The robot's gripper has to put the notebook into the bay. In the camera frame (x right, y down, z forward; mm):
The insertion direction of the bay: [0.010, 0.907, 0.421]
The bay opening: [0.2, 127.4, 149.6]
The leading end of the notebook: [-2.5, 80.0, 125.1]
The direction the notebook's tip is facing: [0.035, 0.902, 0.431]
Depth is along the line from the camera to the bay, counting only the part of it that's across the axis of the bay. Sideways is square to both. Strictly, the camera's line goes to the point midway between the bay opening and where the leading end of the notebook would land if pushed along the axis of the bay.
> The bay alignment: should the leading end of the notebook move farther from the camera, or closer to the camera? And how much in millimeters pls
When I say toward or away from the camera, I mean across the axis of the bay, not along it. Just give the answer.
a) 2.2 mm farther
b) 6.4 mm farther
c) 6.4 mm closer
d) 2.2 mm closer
a
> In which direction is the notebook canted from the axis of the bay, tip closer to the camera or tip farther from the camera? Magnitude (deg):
farther, 1°
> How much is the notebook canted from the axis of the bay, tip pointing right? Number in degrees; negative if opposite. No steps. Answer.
1
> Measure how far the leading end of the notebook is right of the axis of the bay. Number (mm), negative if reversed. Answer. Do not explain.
-2.3
